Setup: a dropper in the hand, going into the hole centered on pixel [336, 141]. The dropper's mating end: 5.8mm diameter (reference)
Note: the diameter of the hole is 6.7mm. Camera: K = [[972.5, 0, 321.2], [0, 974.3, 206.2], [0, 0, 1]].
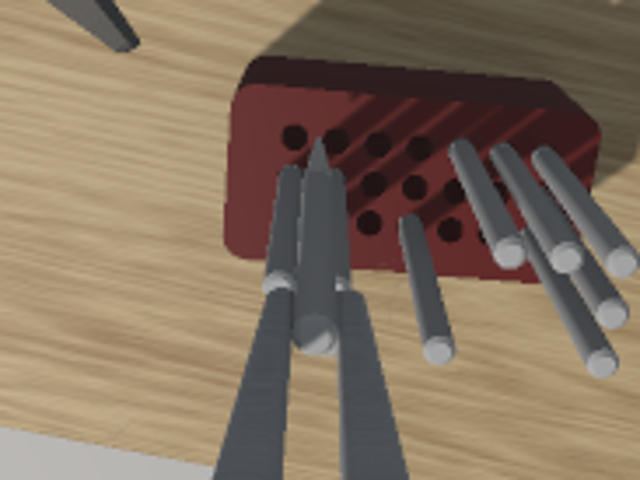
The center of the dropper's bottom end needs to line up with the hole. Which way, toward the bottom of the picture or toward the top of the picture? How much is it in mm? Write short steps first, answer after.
Leading end at (318, 138), hole at (336, 141)
Gap along the axis ≈ 12.2 mm
Pushed straight in, it lands at (319, 125)
Its miss has a component of 15.8 px toward the top of the picture
Scale that way ≈ 4.08 px/mm
Offset = 15.8 / 4.08 = 3.9 mm
=> 3.9 mm down
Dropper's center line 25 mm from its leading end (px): (318, 170)
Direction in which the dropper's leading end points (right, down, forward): [0.00, -0.33, 0.95]
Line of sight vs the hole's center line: 15°
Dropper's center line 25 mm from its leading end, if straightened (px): (317, 170)
